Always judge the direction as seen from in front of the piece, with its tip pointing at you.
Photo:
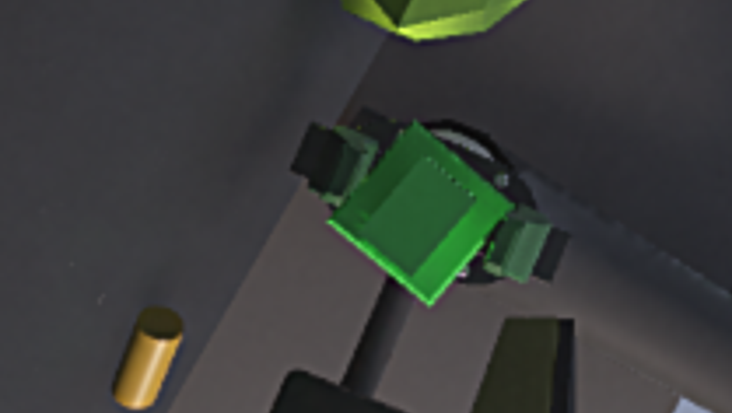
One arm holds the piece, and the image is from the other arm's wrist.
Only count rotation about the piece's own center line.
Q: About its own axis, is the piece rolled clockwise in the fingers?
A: yes
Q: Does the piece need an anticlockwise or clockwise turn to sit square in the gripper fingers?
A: anticlockwise
